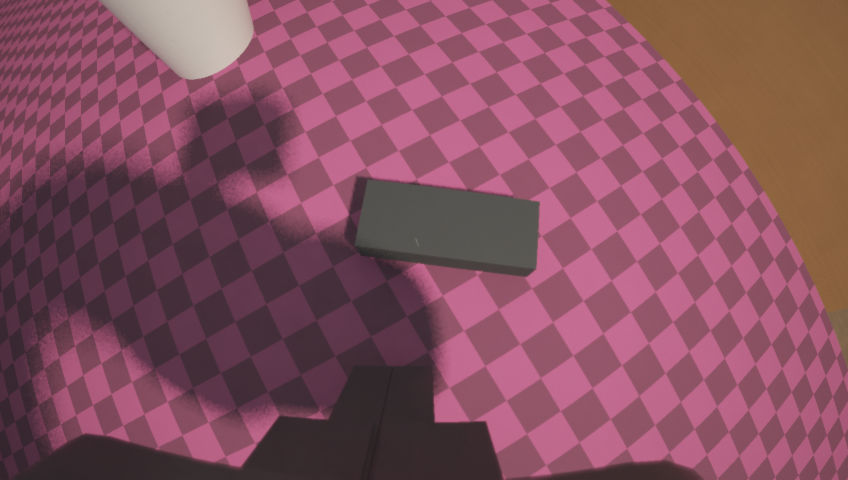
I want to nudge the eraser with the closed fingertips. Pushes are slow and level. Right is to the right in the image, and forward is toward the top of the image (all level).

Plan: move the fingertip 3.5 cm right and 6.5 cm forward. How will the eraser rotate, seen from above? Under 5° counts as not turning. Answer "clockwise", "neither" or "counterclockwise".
counterclockwise

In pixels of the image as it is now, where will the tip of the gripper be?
[498, 200]

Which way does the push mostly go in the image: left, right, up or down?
up
